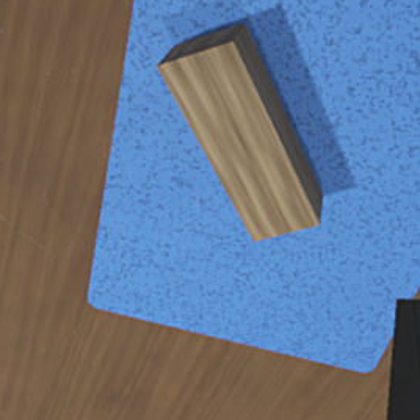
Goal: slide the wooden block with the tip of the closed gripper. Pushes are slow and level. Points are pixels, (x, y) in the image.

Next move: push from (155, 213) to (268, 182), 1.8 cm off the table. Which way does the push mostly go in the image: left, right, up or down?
right

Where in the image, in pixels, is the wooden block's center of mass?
(249, 138)

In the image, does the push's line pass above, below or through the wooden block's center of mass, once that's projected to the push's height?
Below it

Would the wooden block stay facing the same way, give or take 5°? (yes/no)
no
